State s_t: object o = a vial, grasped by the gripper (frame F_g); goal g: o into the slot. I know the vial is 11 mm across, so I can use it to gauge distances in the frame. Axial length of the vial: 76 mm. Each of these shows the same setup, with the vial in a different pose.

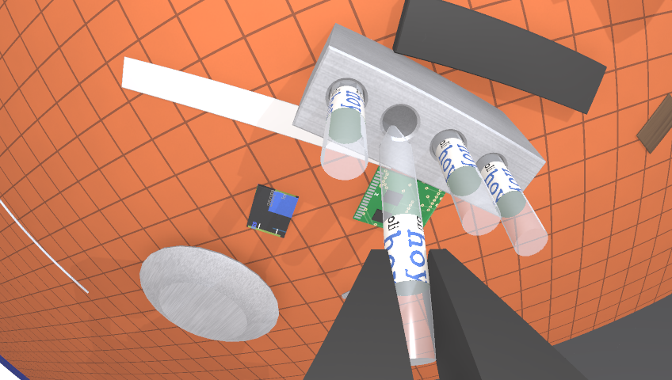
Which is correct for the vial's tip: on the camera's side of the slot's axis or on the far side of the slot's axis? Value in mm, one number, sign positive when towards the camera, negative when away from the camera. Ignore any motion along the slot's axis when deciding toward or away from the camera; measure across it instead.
-0.9

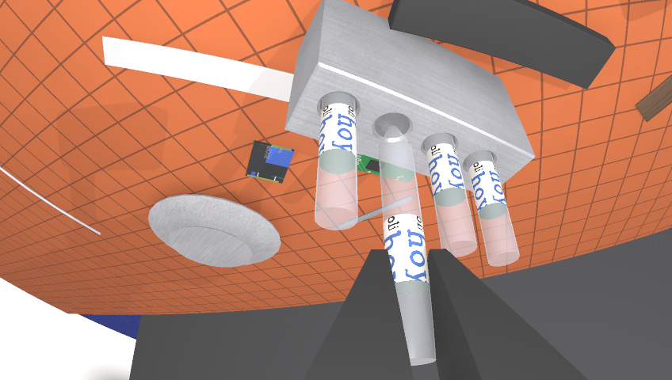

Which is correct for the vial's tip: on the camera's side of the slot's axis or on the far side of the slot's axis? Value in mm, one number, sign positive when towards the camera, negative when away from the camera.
0.0

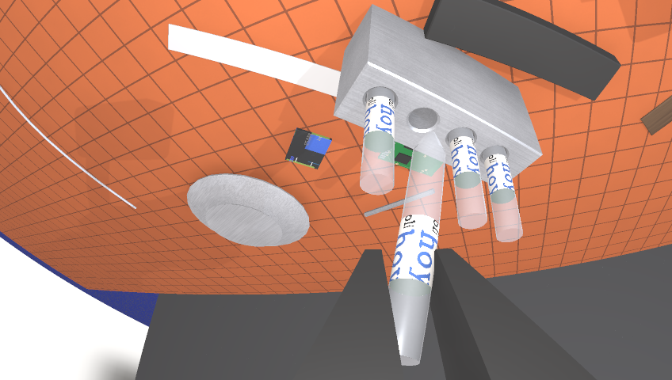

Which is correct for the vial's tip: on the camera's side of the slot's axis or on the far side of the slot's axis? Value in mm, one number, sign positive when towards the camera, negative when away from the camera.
13.3

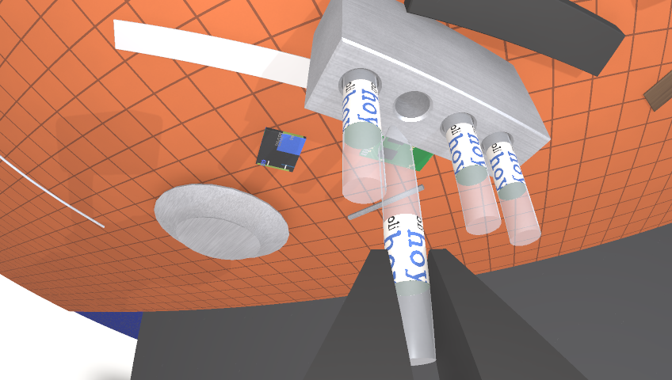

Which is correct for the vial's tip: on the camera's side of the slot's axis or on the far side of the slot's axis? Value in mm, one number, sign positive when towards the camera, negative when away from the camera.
-4.1

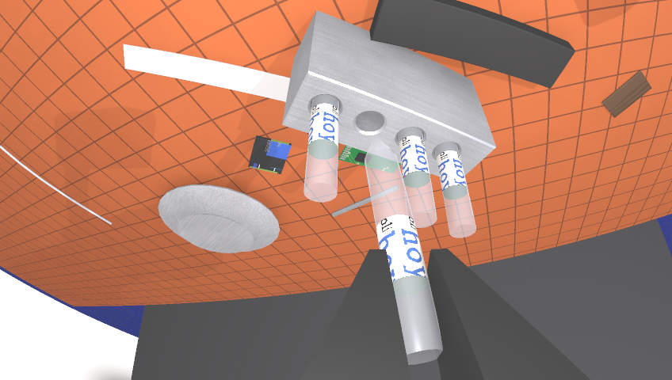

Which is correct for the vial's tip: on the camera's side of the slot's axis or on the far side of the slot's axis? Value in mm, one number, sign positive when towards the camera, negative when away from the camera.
12.3
